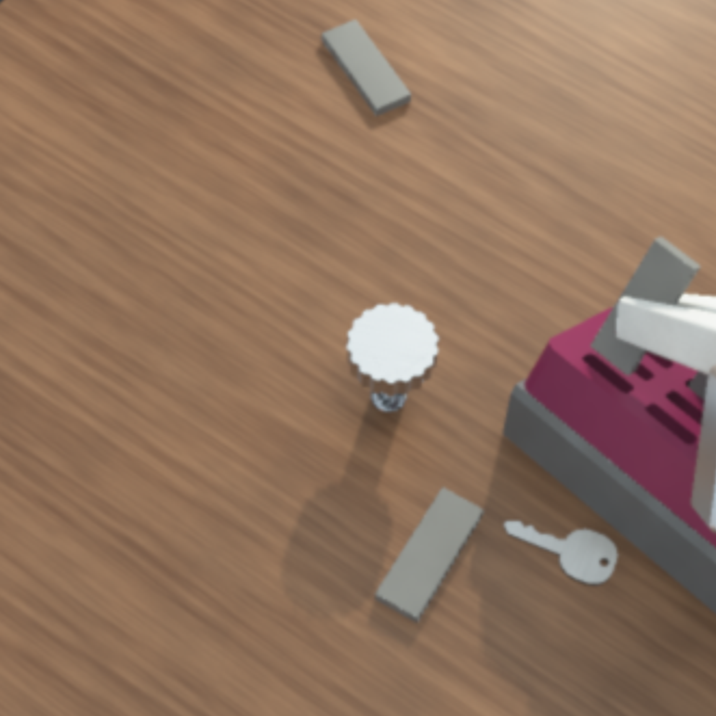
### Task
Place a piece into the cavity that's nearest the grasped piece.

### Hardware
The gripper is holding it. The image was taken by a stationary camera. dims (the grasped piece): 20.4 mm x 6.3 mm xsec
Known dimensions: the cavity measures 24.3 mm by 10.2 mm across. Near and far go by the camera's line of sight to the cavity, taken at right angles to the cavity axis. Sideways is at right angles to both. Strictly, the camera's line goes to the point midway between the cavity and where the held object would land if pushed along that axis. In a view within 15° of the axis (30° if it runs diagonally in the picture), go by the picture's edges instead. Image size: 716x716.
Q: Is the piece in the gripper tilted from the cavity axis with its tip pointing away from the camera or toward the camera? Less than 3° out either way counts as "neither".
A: neither

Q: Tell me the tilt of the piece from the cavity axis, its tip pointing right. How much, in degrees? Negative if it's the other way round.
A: 0.0

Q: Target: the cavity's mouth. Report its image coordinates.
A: (608, 373)

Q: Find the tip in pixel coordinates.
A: (611, 359)

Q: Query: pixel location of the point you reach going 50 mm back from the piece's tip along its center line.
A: (670, 264)

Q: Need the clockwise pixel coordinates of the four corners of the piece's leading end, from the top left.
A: (589, 345), (596, 342), (634, 372), (627, 376)

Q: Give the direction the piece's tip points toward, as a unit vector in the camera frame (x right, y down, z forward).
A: [-0.41, 0.78, 0.48]

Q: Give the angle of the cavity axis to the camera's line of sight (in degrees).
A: 61.3°

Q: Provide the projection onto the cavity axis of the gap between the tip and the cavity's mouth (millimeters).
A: 6.8 mm

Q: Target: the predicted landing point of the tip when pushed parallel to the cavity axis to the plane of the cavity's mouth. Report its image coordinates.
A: (604, 371)

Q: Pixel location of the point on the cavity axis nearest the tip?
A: (615, 360)
